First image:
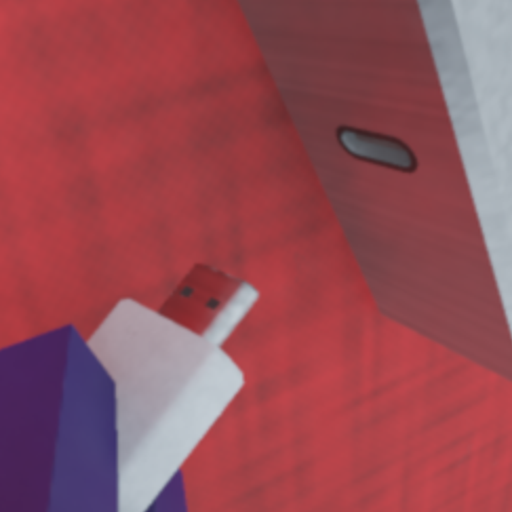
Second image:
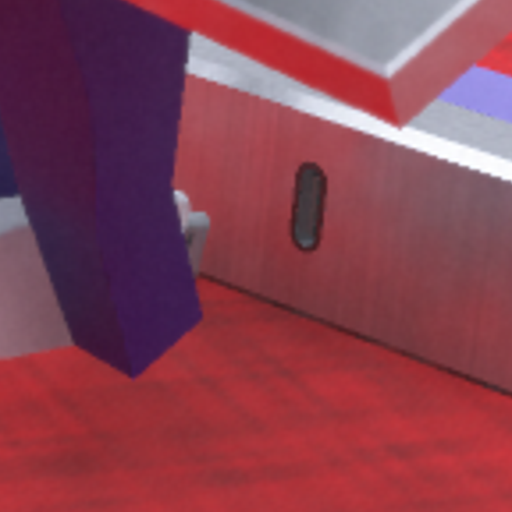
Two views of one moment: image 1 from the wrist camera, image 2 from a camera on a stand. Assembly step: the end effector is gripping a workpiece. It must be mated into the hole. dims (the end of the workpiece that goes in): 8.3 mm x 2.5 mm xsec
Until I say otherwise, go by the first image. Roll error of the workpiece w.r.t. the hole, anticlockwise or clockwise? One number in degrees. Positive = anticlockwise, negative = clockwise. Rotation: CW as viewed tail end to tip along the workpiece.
-4
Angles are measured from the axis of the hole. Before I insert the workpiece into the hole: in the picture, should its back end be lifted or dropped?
Lifted
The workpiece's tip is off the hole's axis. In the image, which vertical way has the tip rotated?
Up
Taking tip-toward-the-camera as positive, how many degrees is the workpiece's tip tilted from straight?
-3 degrees
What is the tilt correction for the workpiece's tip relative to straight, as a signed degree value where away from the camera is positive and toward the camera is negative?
-3°
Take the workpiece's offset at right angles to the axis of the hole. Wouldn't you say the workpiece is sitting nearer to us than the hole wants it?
No
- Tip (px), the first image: [227, 278]
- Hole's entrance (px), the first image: [374, 148]
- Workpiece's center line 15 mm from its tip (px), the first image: [129, 401]
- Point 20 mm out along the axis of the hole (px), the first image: [220, 290]
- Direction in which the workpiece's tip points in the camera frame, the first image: [0.62, -0.78, 0.09]
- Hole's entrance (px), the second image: [308, 207]
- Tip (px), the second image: [194, 249]
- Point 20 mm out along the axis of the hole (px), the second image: [184, 244]
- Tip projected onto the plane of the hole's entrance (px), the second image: [308, 215]
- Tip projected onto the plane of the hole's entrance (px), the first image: [368, 148]
